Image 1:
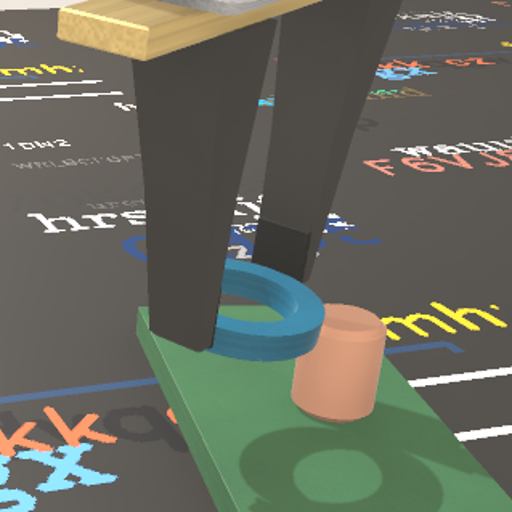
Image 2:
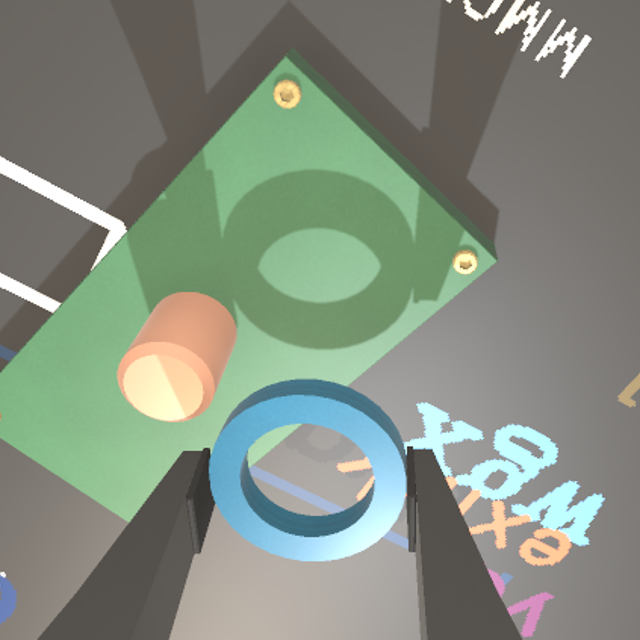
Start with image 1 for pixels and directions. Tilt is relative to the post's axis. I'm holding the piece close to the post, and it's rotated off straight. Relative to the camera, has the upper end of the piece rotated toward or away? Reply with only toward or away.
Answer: toward
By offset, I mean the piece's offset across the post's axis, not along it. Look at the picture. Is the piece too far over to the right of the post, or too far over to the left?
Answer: left
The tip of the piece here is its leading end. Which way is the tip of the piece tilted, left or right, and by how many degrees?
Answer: Left, 6.1 degrees
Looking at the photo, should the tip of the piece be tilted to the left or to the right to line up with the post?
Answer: To the right.
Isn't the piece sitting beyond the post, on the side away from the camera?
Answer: No
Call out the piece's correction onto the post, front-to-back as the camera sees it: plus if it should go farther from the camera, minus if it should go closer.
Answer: +23.1 mm
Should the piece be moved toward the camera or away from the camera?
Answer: away from the camera
